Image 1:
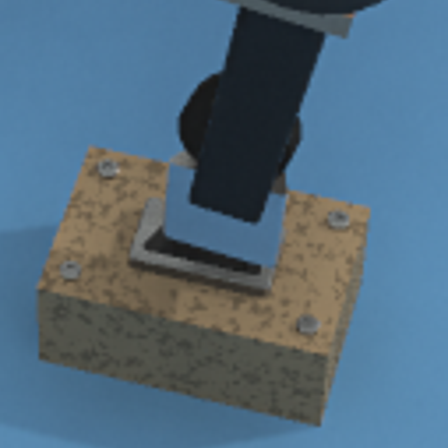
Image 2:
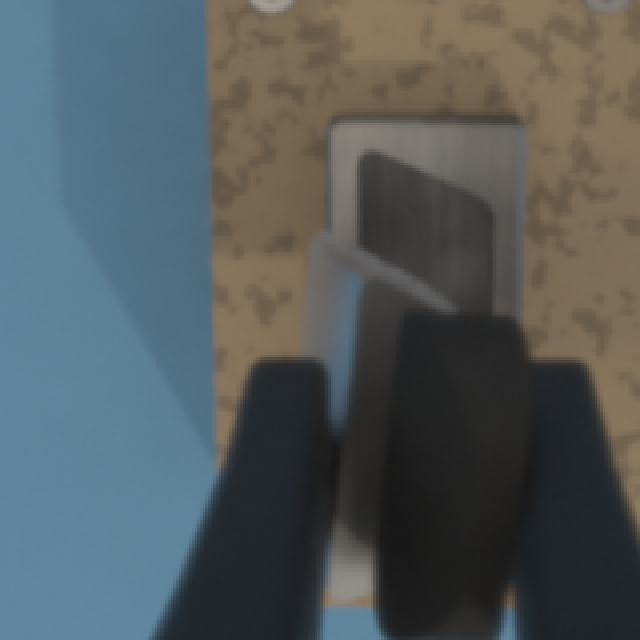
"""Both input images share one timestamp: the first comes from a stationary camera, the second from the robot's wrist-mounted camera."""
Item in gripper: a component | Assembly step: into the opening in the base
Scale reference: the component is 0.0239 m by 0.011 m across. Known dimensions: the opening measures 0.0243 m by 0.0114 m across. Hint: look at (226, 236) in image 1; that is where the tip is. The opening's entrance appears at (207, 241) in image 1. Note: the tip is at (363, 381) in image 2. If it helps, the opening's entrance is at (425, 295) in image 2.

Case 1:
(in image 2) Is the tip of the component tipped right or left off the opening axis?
Left
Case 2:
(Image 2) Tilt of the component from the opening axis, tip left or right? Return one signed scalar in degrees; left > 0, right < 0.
14
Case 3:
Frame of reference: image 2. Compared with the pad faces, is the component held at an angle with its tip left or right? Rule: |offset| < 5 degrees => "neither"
Left
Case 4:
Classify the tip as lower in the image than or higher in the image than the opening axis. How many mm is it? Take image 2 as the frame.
Lower, 4.9 mm
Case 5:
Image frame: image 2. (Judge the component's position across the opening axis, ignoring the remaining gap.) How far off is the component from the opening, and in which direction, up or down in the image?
4.9 mm down
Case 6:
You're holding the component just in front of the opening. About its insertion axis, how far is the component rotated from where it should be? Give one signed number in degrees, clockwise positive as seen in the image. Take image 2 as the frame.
+6°
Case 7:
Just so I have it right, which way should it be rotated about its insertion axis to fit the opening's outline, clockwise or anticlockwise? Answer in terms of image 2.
Anticlockwise
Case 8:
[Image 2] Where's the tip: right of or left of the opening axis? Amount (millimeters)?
Left, 4.9 mm
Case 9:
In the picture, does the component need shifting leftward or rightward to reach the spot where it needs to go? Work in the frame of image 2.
It needs shifting rightward.
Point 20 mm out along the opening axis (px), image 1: (210, 179)
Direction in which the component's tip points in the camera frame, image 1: [-0.04, 0.76, 0.64]
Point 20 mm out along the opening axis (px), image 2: (425, 353)
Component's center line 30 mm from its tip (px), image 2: (460, 494)
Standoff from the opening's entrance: 9.5 mm
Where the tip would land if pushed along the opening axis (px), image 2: (366, 352)
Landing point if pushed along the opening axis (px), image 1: (225, 265)
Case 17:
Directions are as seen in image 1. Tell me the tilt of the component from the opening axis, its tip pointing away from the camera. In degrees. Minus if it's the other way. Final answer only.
-14
